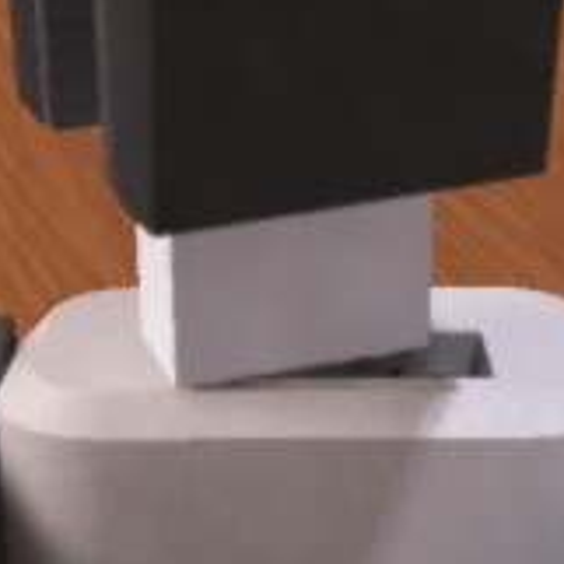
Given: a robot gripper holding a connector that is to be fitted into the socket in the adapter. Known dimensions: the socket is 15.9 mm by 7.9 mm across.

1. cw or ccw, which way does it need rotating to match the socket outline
cw
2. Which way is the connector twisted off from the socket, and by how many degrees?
Counterclockwise, 20°
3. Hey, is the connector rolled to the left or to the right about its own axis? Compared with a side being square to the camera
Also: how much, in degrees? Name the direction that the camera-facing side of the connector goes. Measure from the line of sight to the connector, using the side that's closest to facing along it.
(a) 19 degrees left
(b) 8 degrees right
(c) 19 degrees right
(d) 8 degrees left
c
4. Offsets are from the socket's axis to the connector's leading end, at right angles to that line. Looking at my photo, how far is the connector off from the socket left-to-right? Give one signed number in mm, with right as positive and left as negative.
-4 mm
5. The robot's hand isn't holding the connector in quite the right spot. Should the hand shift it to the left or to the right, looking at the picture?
It should shift it to the right.
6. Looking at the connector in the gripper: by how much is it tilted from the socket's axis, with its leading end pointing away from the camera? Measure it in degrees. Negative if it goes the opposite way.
5
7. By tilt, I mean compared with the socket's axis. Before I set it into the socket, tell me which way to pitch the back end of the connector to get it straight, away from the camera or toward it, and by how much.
Away from the camera by 5°
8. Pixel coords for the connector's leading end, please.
(284, 344)
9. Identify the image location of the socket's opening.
(355, 354)
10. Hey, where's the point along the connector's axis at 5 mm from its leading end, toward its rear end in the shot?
(284, 266)
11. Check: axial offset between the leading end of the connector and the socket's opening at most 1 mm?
yes
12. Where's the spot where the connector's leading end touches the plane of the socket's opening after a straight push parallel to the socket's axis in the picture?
(285, 354)
